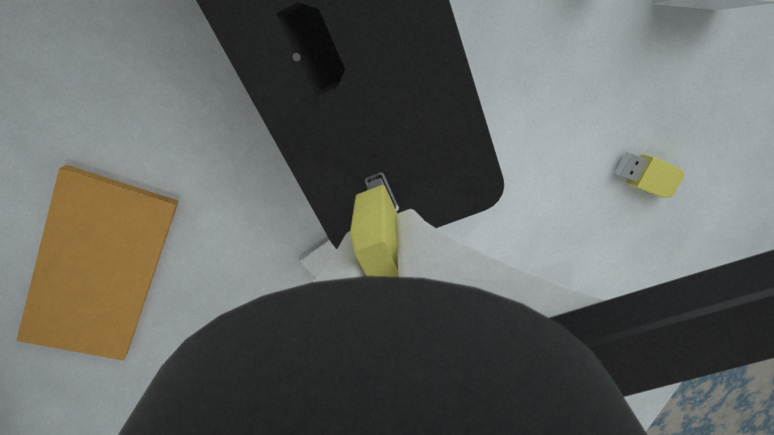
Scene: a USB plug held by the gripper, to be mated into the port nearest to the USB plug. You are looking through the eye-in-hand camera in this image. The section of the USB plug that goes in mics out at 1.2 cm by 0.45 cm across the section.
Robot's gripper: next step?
It's lined up and straight, so slide it straight in.
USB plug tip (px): [382, 197]
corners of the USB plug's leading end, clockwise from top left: [366, 183], [381, 177], [396, 211], [382, 216]
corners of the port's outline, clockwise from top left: [366, 180], [381, 174], [396, 208], [382, 214]
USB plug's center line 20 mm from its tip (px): [382, 230]
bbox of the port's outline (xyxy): [366, 174, 396, 214]
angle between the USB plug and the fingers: 0°
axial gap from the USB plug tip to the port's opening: 2 mm
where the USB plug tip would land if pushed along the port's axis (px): [382, 194]
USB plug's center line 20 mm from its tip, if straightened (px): [382, 230]
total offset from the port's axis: 0 mm
